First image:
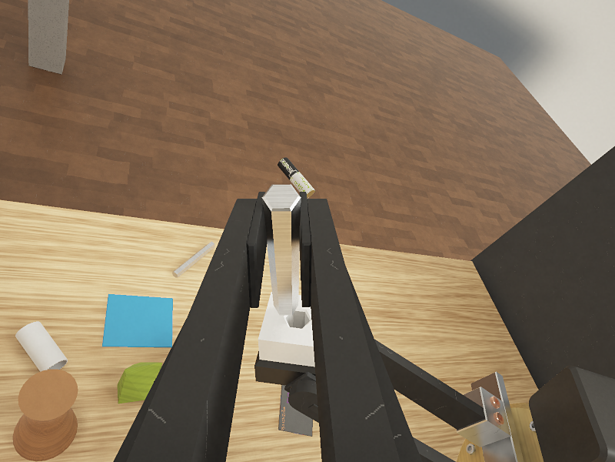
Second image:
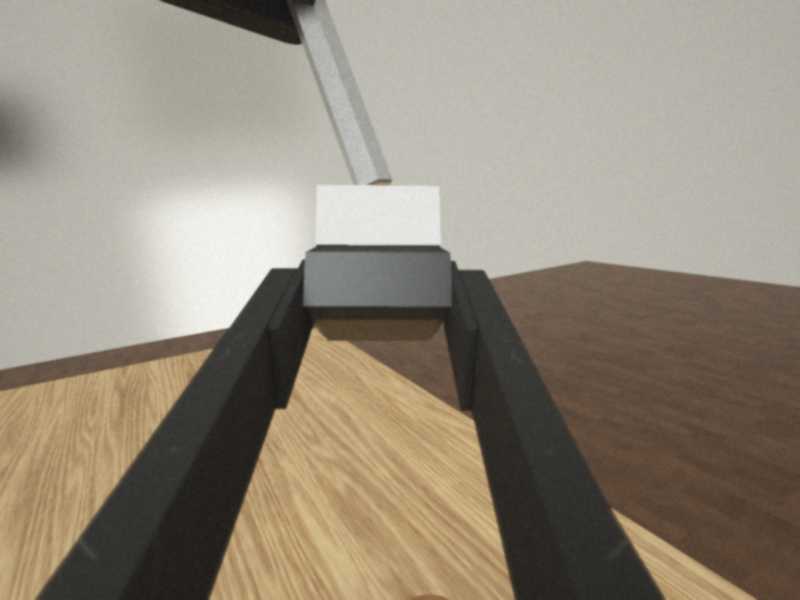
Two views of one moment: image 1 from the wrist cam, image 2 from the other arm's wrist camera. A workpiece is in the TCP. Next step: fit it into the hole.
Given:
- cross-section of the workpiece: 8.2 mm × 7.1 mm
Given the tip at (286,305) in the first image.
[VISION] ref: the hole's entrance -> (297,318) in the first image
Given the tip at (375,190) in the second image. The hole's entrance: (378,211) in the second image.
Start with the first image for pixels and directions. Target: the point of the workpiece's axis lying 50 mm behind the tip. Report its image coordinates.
(282,222)

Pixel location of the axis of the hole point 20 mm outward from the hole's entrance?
(298,276)

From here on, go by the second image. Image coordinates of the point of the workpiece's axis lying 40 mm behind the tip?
(315,25)

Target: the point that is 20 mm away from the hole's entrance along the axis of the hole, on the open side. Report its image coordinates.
(378,119)

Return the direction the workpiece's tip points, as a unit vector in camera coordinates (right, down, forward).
[0.34, 0.93, -0.16]

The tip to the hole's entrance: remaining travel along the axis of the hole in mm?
6.3 mm

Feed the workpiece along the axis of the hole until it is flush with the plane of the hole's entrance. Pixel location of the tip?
(375,218)

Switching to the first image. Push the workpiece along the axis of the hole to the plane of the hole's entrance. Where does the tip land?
(286,318)

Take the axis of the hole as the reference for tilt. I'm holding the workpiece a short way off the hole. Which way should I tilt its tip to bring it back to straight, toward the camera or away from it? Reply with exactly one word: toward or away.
toward

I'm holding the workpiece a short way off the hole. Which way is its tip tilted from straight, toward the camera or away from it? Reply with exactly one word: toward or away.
away

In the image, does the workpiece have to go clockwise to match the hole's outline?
Yes.

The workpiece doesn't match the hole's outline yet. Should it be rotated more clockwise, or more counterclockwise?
It should be rotated more clockwise.
